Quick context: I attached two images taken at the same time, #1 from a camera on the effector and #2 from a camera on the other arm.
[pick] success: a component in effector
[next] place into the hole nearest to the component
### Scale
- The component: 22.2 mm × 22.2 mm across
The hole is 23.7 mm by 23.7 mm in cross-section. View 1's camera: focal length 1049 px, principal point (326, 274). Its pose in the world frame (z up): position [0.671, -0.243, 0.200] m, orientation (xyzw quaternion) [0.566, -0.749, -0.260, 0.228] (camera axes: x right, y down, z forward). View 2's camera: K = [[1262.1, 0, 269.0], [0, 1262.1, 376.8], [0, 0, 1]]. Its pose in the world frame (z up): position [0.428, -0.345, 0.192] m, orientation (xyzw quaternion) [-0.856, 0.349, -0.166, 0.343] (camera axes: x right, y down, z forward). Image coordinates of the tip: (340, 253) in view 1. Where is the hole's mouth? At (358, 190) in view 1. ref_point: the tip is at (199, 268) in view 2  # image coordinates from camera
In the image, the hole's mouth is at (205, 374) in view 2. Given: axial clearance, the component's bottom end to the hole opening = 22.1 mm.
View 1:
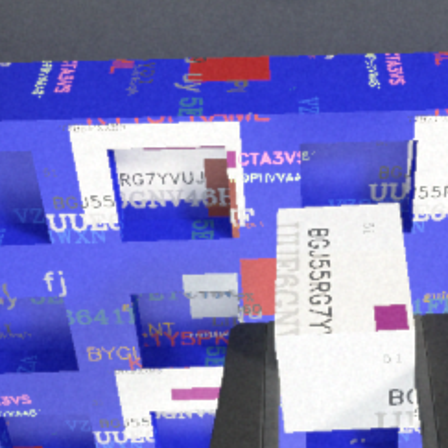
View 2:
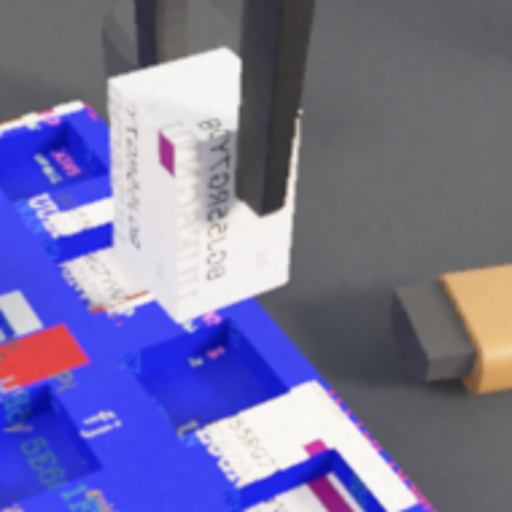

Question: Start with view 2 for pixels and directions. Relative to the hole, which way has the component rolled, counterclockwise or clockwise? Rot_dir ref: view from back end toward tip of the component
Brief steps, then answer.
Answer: Across its tip, its midline runs from (145, 287) to (252, 249)
Matched to the hole, that would run from (144, 285) to (253, 250)
So it's rolled about 3° counterclockwise
Answer: counterclockwise
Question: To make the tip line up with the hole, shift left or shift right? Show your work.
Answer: Tip at (199, 268), hole at (205, 374)
Gap along the axis ≈ 22.1 mm
Pushed straight in, it lands at (199, 356)
Its miss has a component of 6.7 px left
Scale that way ≈ 5.29 px/mm
Offset = 6.7 / 5.29 = 1.3 mm
Answer: right
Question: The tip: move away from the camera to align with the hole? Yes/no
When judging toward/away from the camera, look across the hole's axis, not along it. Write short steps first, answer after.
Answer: View 2: tip at (199, 268), hole at (205, 374)
View 1: tip at (340, 253), hole at (358, 190)
Let g be the gap along the axis, d the offset away from view 2's camera, and s the offset to the right in view 2
s ≈ -1.3 mm
In view 2 it looks 19.0 mm out along the axis: 0.7 g + 0.71 d = 19.0
In view 1 it looks 11.5 mm out along the axis: 0.59 g - 0.47 d - 0.66 s = 11.5
Solving: g = 22.0 mm, d = 5.0 mm
Answer: no
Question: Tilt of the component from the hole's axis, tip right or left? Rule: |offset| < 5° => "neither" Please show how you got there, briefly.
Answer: Tip at (199, 268)
30 mm back along its center line: (202, 122)
If it were straight, that would be at (200, 125)
The difference has a component of 1.9 px right
At about 6.2 px/mm, that's 1.9 / 6.2 = 0.3 mm
Its back end leans asin(0.3 / 30) = 1° that way, so its tip points left
Answer: neither
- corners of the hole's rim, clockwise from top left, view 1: (299, 143), (418, 140), (412, 233), (301, 236)
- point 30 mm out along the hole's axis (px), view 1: (369, 284)
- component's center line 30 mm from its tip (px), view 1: (346, 362)
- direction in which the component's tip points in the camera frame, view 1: [-0.02, -0.63, 0.78]
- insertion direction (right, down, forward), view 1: [-0.05, -0.65, 0.76]
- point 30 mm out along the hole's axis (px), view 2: (207, 251)
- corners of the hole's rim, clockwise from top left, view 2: (120, 356), (229, 316), (292, 393), (179, 438)
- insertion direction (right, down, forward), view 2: [-0.04, 0.70, 0.71]
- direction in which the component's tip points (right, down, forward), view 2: [-0.05, 0.73, 0.68]
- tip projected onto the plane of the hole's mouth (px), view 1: (334, 185)
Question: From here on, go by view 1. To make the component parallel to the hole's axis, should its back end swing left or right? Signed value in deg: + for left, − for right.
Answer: -1
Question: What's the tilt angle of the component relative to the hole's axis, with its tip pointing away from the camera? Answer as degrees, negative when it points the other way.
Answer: 2
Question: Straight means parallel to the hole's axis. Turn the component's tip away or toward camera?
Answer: toward
